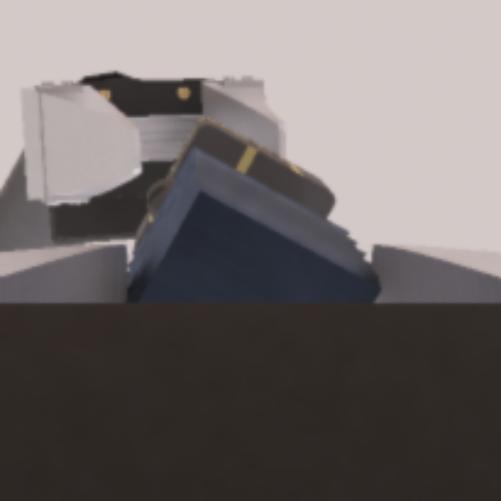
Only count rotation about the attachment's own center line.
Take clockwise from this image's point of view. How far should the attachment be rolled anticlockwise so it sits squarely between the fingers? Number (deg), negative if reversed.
29.2
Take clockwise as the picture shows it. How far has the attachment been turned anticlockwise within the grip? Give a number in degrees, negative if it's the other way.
-29.2
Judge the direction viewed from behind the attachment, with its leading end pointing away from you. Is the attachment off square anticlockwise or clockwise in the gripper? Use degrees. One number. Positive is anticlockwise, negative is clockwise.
-29.2
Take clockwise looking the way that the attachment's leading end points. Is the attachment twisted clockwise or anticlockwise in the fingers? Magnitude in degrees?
clockwise, 29.2 degrees
